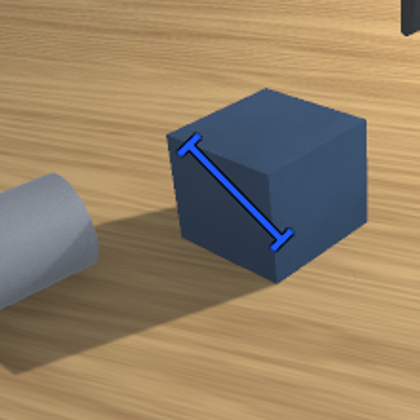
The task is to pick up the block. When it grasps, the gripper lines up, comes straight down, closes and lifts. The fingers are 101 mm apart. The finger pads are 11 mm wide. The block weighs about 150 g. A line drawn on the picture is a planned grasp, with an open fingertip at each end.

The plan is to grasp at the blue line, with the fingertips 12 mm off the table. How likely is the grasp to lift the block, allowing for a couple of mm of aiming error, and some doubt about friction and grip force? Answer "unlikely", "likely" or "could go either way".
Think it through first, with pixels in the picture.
Open fingertips: [189, 144] and [281, 240]
Way in: a finger hits the block at [267, 163].
Answer: unlikely
